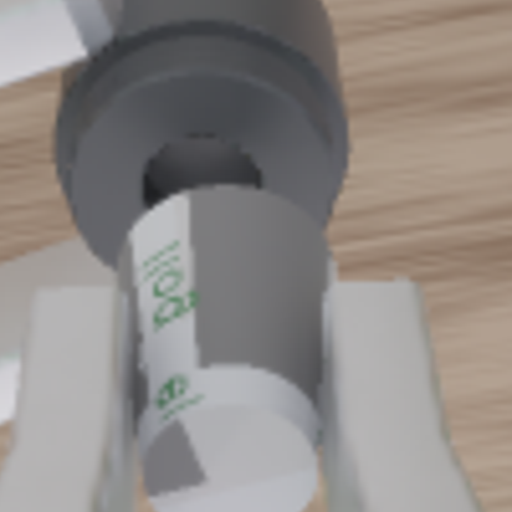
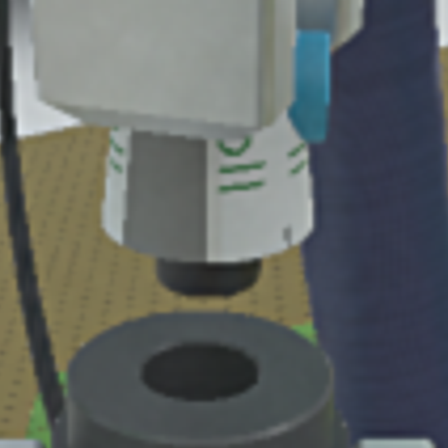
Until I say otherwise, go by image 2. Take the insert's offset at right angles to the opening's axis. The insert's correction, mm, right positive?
-0.6 mm
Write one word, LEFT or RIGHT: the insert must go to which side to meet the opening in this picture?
LEFT
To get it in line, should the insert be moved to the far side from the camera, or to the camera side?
To the camera side, 1.7 mm.
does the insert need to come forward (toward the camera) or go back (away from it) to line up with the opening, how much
forward, 1.7 mm
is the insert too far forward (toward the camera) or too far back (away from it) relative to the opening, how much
too far back, 1.7 mm
